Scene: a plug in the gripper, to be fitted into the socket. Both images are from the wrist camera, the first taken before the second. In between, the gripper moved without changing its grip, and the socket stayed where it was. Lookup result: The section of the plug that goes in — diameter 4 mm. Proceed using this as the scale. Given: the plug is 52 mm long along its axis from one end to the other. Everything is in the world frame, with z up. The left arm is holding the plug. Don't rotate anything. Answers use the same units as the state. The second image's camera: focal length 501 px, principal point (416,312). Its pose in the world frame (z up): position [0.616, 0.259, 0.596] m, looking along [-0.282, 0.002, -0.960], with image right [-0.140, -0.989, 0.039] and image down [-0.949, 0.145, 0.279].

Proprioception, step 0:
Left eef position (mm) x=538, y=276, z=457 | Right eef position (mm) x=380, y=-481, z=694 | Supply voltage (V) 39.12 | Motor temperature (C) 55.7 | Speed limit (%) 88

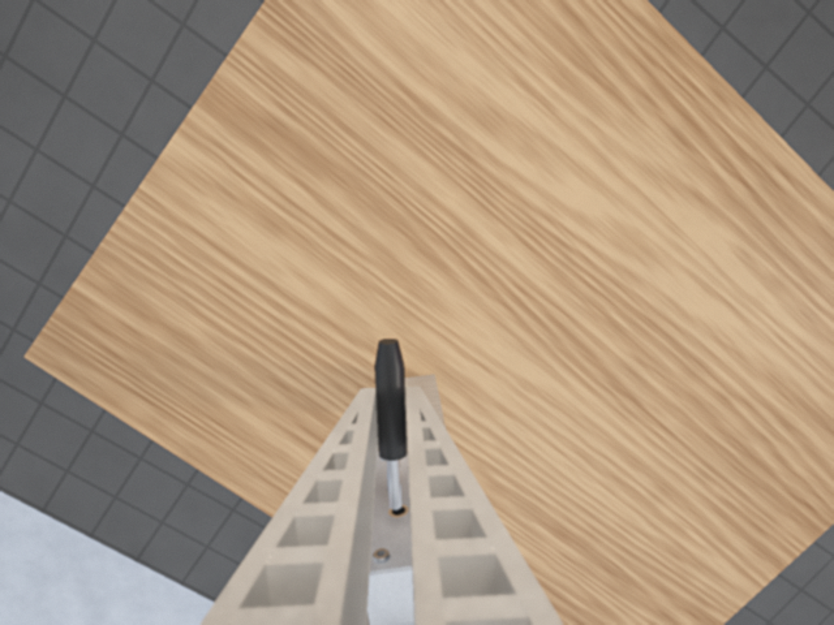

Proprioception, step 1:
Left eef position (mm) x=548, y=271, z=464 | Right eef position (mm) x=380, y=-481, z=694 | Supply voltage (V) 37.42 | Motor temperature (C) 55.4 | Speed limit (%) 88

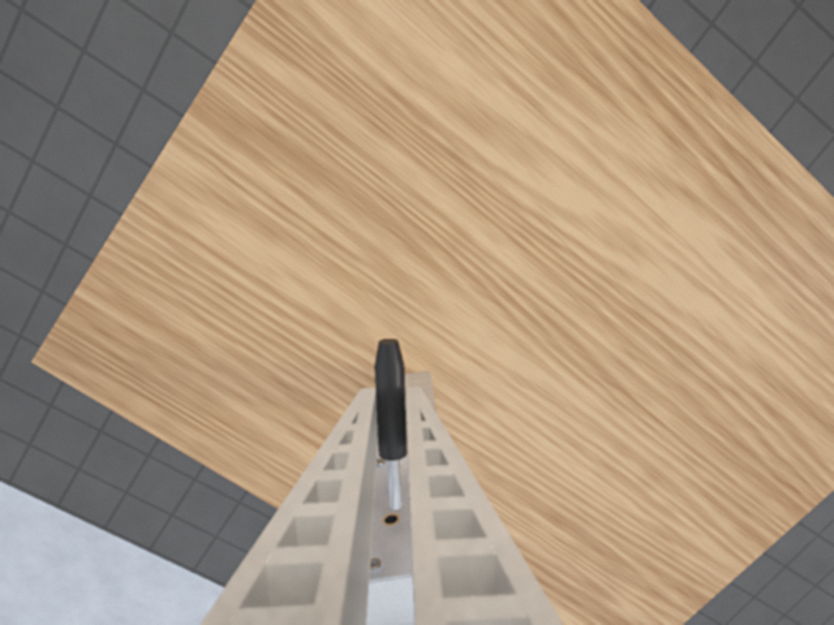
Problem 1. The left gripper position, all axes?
x=548, y=271, z=464
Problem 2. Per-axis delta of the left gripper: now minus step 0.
x=10, y=-5, z=7
